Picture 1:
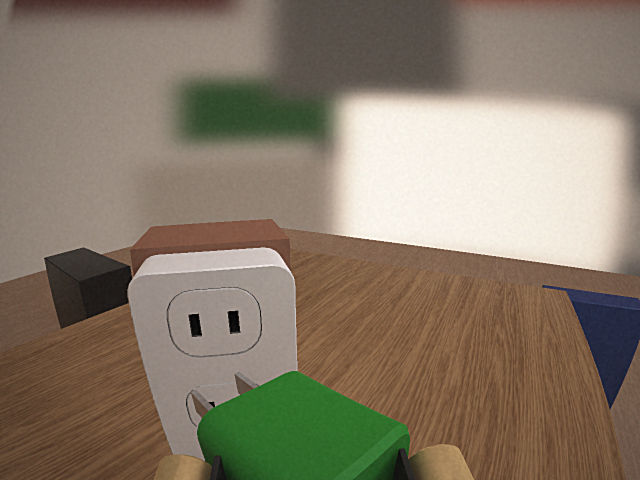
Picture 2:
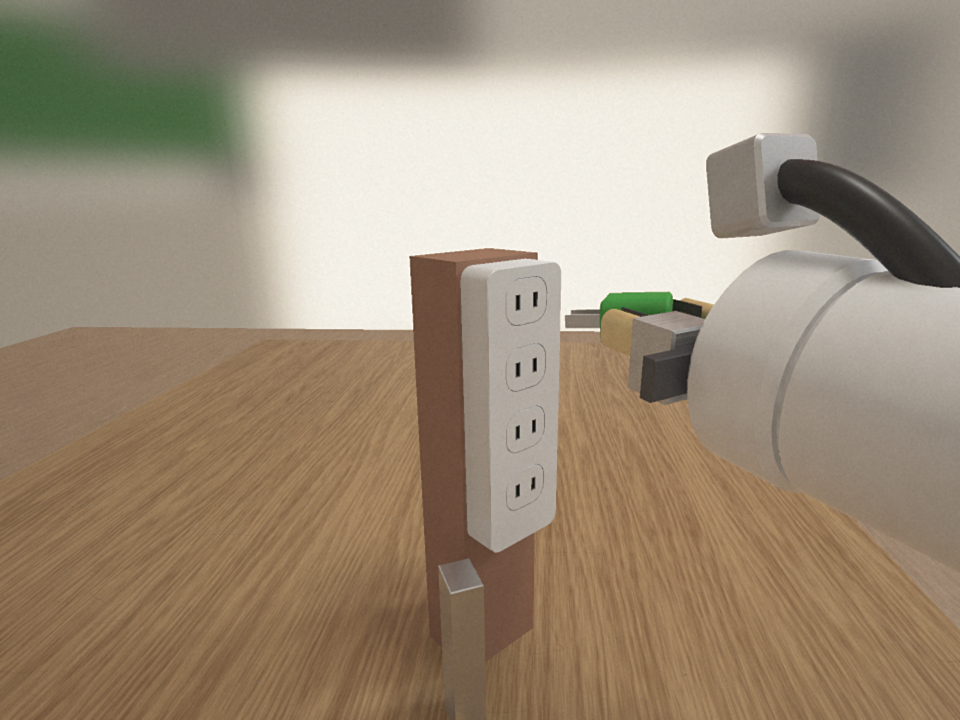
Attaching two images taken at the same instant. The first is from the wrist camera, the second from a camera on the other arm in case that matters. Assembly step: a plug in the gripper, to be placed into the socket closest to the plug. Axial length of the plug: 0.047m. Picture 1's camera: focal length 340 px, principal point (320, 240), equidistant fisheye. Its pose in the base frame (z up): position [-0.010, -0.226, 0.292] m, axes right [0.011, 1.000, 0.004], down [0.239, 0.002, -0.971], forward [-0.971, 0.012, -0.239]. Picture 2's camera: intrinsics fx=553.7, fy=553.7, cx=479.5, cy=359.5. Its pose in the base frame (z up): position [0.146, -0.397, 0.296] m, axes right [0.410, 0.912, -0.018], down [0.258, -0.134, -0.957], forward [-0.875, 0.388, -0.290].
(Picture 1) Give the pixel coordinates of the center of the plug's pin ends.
(217, 390)

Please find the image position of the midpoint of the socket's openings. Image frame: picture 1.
(214, 324)

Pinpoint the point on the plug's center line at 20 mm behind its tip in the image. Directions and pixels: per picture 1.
(263, 430)

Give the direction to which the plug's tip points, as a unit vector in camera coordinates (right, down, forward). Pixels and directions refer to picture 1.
[-0.70, -0.10, 0.71]

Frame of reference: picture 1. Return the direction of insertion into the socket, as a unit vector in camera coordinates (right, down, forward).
[-0.29, -0.23, 0.93]

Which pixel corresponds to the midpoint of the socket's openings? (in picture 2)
(526, 301)

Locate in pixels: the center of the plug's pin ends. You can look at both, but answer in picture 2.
(568, 318)

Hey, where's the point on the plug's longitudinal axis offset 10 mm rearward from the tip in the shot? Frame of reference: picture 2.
(588, 318)

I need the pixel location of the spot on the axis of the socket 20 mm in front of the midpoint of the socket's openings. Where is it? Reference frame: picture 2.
(555, 306)

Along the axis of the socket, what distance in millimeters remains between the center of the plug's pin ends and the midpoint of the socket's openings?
28.6 mm

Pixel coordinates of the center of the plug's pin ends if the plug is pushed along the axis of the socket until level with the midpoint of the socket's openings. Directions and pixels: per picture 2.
(526, 310)

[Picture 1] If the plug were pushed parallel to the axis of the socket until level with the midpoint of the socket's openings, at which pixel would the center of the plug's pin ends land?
(214, 336)

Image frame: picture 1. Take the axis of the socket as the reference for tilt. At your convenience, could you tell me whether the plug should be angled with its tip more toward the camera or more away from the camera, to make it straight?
Toward

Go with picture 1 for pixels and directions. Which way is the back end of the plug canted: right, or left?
It's canted right.

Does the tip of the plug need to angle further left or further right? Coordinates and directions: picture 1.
Further right

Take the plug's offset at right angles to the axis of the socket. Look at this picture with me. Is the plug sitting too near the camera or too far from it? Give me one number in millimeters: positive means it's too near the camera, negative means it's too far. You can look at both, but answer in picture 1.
-4.7 mm

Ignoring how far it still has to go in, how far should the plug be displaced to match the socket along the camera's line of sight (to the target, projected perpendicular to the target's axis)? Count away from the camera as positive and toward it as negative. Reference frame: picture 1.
-4.7 mm
